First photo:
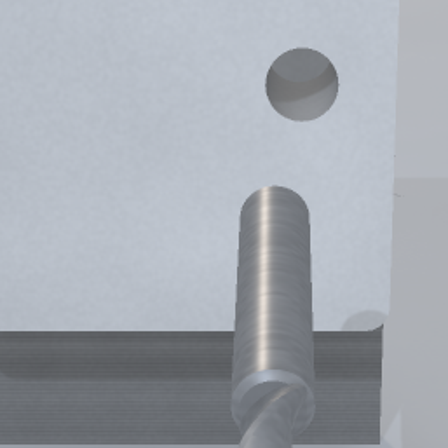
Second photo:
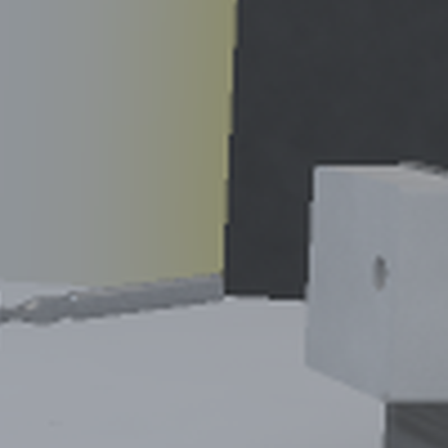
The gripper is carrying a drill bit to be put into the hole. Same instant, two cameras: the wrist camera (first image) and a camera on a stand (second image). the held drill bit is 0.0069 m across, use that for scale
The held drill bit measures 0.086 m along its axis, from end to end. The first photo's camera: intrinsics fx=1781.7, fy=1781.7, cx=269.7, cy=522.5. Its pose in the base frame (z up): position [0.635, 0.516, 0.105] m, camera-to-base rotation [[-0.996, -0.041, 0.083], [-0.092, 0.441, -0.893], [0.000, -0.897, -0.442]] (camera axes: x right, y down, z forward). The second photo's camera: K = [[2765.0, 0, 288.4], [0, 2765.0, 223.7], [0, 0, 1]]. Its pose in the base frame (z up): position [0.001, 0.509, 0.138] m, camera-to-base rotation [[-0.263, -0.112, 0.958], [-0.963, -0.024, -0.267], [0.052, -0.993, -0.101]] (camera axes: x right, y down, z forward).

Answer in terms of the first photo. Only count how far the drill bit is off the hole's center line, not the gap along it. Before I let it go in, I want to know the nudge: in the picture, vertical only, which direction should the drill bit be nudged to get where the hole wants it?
Up

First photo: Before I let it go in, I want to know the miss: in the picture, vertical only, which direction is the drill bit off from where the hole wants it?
Down

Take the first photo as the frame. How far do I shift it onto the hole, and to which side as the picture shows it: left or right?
3.3 mm to the right

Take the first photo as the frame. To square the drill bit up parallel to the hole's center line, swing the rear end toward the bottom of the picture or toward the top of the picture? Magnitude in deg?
Up, 7.5 deg

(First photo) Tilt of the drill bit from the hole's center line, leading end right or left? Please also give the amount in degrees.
Right, 0.4 deg
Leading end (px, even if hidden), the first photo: (274, 215)
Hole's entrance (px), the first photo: (302, 85)
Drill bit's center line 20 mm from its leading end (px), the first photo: (273, 306)
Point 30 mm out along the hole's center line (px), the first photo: (306, 149)
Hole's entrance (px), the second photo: (379, 273)
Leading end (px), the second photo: (221, 287)
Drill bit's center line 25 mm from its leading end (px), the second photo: (123, 299)
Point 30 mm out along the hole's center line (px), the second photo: (266, 272)
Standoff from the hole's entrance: 40.3 mm
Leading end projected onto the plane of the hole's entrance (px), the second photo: (373, 288)
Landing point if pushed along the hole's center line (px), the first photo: (274, 118)

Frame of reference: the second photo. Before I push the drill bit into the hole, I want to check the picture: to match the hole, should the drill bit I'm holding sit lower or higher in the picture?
higher

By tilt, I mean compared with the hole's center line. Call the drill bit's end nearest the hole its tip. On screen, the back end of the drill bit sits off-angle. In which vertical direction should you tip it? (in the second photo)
Up

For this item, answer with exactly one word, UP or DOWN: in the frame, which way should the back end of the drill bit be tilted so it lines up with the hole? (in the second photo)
UP
